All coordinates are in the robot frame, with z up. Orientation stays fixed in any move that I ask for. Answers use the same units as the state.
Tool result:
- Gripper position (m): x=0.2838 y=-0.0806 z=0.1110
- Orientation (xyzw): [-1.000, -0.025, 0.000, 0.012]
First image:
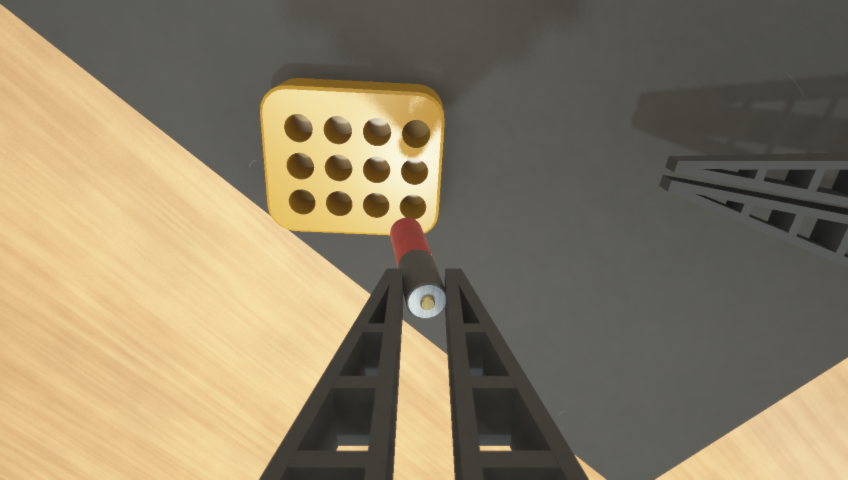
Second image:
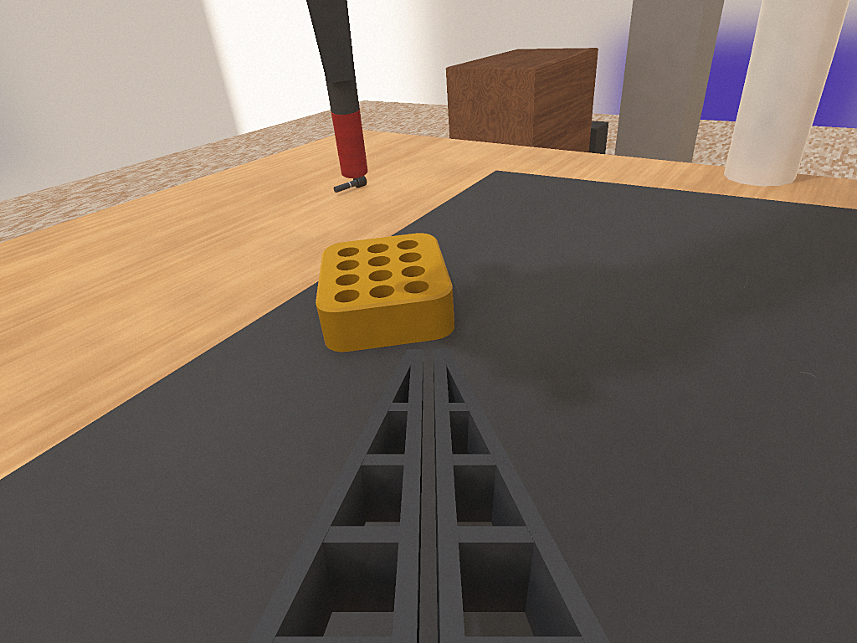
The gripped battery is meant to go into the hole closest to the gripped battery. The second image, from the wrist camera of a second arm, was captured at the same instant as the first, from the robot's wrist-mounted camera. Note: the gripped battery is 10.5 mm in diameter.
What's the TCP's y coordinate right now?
-0.0806 m
